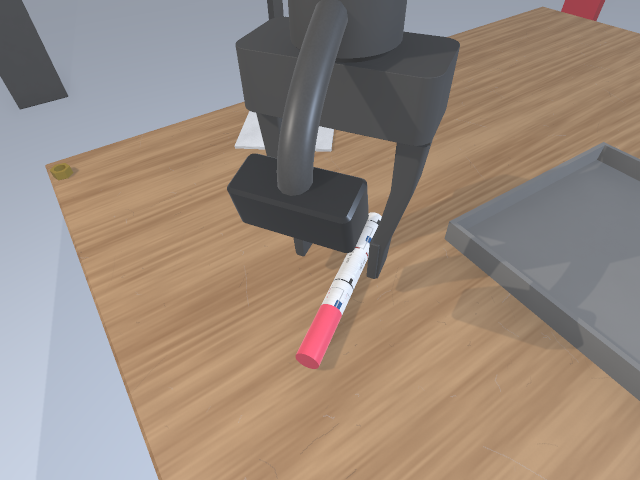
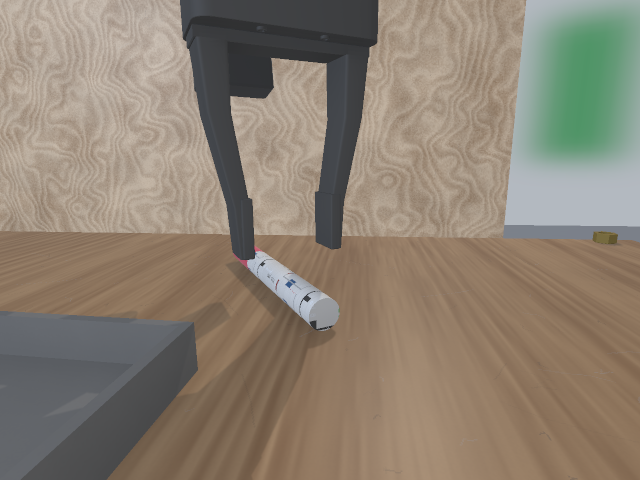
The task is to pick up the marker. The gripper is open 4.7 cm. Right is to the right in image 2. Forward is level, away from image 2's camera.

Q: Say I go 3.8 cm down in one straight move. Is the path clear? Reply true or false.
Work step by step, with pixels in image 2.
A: Path of the gripper's tip: [287, 249] to [289, 308]
Height above the table: 2.4 cm to -1.4 cm
After 2.5 cm, a finger hits the table at [323, 276].
Answer: false
